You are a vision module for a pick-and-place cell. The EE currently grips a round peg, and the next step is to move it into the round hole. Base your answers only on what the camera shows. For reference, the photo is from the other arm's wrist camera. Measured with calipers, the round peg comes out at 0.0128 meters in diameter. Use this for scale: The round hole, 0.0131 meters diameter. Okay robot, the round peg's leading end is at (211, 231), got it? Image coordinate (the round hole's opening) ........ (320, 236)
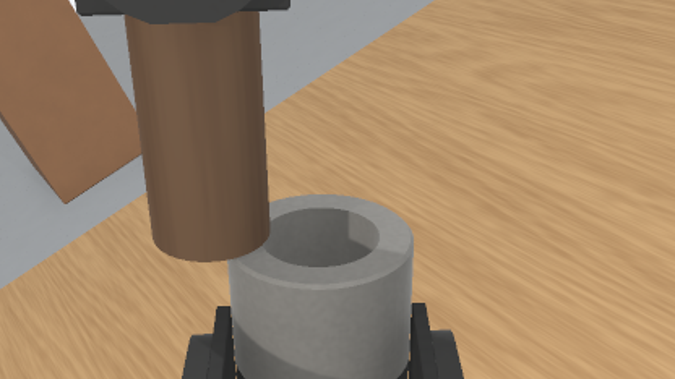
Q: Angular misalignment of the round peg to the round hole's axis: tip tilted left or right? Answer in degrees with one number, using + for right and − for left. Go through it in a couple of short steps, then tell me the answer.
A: Tip at (211, 231)
20 mm back along its center line: (195, 51)
If it were straight, that would be at (195, 51)
The difference has a component of 0.3 px left
At about 10.3 px/mm, that's 0.3 / 10.3 = 0.0 mm
Its rear end leans asin(0.0 / 20) = 0° that way
=> 0

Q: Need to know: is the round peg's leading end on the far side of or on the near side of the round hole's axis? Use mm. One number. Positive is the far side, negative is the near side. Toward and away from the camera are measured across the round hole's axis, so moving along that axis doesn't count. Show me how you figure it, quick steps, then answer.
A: Tip at (211, 231), round hole at (320, 236)
Gap along the axis ≈ 0.5 mm
Pushed straight in, it lands at (212, 236)
Its miss has a component of 4.8 px to the far side
Scale that way ≈ 4.53 px/mm
Offset = 4.8 / 4.53 = 1.1 mm
=> 1.1

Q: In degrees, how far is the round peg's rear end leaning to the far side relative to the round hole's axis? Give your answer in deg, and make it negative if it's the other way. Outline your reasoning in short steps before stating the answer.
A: If it were straight, the round peg would be seen about 61° from end-on
It's seen about 61° from end-on
Its rear end leans 61 - 61 = 0°
=> 0
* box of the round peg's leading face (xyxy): [152, 204, 270, 262]
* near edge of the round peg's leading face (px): (210, 262)
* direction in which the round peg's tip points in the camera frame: [0.01, 0.79, 0.61]
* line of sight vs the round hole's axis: 61°
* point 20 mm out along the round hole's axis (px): (316, 56)
